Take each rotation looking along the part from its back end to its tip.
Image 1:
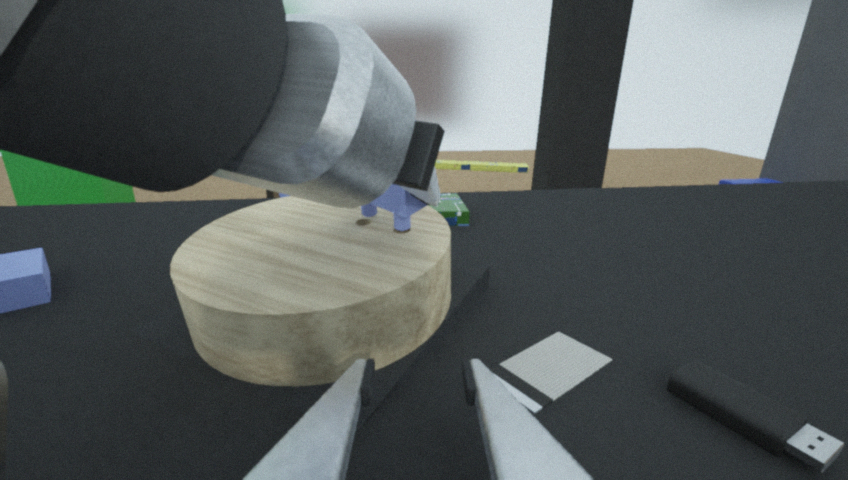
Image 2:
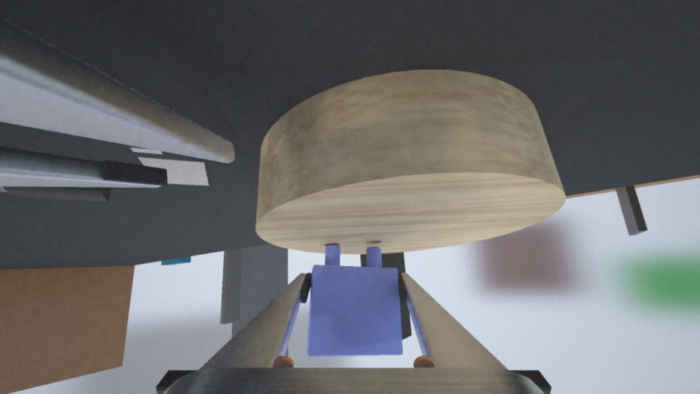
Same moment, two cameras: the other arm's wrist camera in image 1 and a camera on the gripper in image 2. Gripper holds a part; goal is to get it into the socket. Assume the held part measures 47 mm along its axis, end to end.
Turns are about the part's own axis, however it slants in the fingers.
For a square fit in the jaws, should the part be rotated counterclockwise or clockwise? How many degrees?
counterclockwise, 11°
